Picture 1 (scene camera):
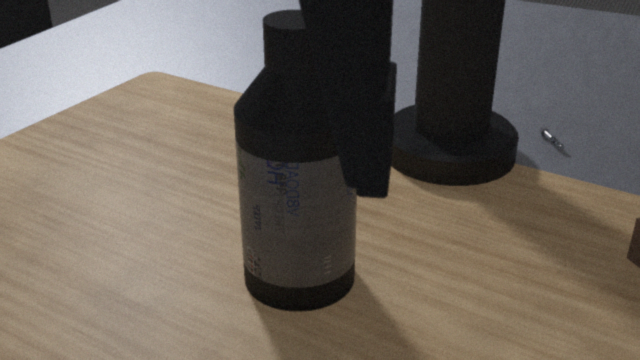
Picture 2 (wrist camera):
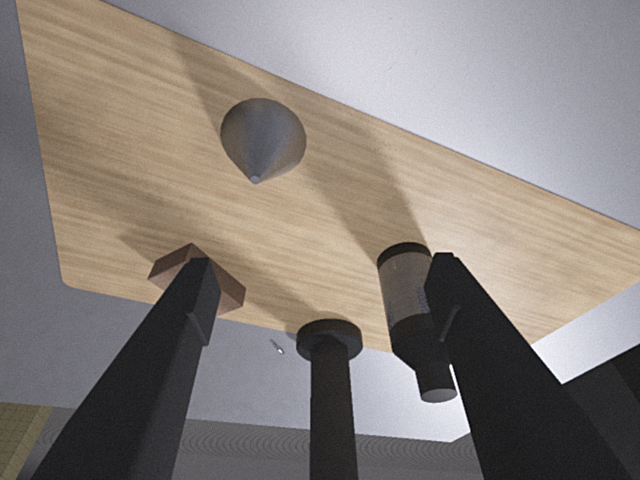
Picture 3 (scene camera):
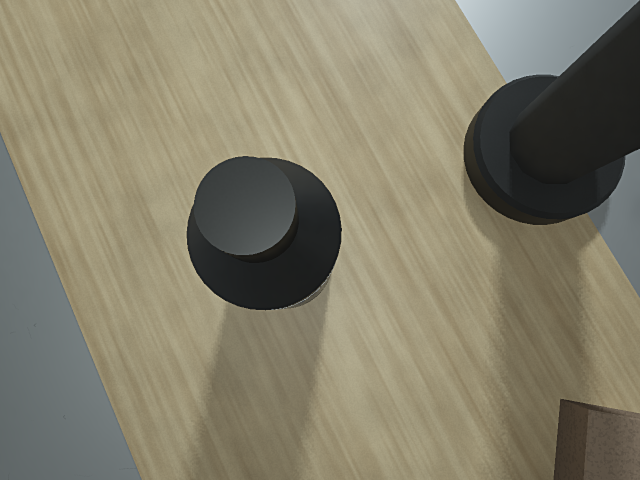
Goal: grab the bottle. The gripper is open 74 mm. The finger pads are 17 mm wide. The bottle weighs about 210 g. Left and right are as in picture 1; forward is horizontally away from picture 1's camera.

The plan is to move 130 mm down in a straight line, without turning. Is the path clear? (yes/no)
yes
